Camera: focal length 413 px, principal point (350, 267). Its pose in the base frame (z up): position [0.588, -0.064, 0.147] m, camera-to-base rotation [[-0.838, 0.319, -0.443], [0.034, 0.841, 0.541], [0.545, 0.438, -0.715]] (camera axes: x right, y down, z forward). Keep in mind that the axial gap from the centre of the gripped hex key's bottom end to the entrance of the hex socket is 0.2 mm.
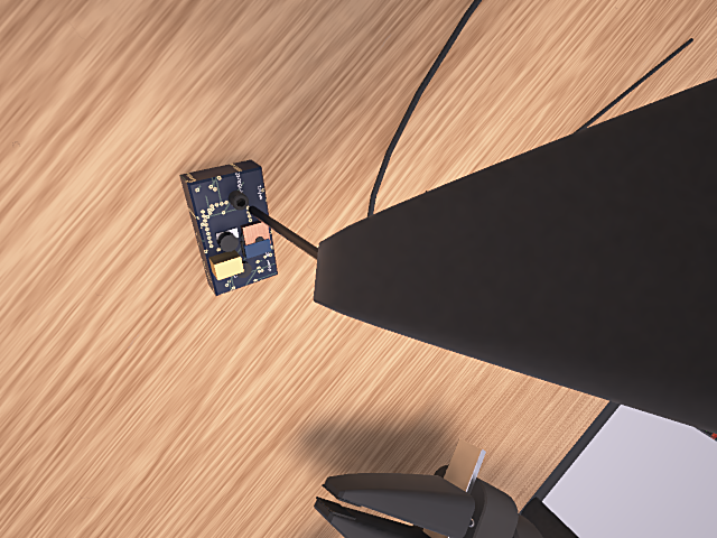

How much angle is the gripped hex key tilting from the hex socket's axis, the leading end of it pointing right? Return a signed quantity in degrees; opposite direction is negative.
-3
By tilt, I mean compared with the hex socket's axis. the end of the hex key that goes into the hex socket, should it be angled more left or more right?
right
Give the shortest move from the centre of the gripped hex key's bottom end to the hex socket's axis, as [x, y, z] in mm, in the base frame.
[3.2, -3.5, 0.0]
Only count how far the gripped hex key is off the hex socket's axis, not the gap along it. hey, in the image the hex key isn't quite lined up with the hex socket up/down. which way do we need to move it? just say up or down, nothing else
up
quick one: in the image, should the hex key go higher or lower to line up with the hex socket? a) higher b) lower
a
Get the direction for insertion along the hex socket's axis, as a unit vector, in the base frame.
[0.00, 0.00, -1.00]
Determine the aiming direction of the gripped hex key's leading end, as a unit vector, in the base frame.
[0.05, 0.05, -1.00]
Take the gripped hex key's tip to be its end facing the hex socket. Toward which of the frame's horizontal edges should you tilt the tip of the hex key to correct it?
Toward the top edge
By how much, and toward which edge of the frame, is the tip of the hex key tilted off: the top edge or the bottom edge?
3° toward the bottom edge
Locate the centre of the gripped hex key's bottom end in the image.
(251, 209)
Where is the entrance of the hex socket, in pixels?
(241, 202)
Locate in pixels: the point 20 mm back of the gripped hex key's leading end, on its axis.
(277, 226)
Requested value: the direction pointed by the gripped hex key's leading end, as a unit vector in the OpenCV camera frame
[-0.59, -0.38, 0.71]
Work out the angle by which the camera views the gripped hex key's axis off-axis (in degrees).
29
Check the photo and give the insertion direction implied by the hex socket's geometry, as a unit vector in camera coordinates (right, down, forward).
[-0.54, -0.44, 0.72]
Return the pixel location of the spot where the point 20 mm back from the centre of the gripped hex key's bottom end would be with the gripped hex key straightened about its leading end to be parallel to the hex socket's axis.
(274, 230)
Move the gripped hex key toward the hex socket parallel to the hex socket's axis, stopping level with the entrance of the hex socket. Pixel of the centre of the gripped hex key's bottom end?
(251, 209)
